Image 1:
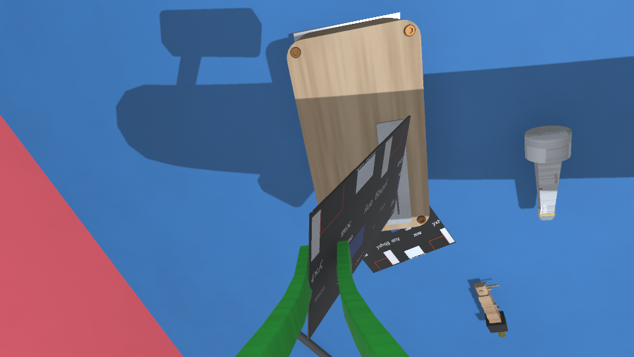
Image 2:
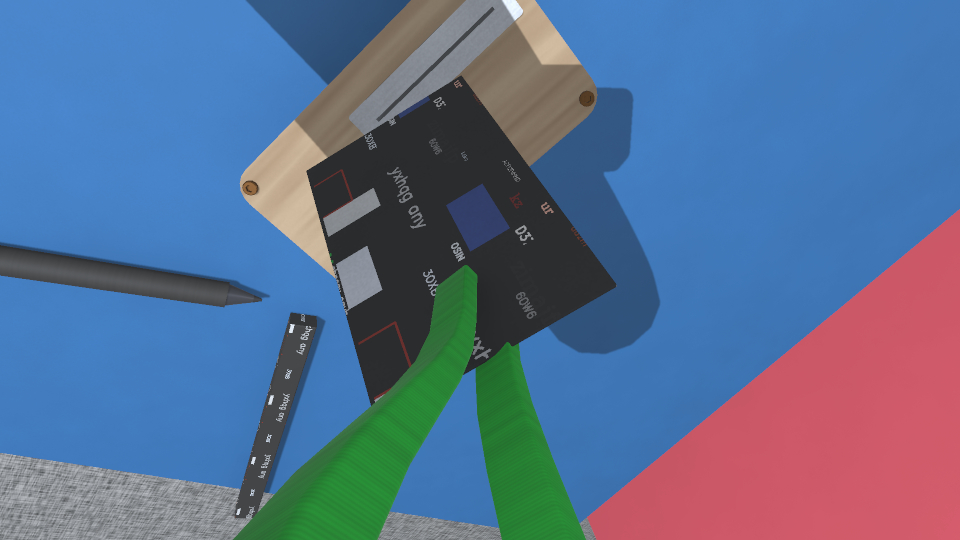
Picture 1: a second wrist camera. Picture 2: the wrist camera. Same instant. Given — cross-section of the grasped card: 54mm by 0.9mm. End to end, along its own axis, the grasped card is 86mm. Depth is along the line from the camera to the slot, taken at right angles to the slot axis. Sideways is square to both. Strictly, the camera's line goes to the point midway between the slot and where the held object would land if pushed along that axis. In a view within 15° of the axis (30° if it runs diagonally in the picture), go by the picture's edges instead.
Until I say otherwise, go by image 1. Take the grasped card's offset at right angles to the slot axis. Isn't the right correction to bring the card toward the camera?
No
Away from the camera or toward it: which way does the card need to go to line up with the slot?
away
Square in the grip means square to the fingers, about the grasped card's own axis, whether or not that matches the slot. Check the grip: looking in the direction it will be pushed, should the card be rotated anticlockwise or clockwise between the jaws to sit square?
It should be rotated anticlockwise between the jaws.
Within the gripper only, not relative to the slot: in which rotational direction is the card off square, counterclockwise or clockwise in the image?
Clockwise
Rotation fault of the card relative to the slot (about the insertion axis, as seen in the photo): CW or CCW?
CW
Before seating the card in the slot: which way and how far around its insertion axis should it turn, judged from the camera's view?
counterclockwise 13°
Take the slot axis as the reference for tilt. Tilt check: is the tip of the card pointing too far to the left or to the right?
right
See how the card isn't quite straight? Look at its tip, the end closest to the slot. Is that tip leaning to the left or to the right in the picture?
Right
